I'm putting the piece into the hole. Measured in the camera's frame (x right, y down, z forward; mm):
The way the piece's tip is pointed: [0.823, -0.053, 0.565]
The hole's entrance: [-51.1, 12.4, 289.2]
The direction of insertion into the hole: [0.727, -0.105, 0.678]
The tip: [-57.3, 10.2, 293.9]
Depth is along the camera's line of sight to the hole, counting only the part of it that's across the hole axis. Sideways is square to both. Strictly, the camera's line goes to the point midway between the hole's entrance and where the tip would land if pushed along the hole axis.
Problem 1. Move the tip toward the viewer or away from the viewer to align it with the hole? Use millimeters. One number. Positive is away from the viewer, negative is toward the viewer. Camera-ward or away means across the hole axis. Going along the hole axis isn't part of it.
-7
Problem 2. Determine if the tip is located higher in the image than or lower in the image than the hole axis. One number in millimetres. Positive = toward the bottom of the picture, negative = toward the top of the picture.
-3
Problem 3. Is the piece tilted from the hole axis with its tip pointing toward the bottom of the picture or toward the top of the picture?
Down
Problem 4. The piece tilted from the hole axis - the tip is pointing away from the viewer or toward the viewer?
Toward
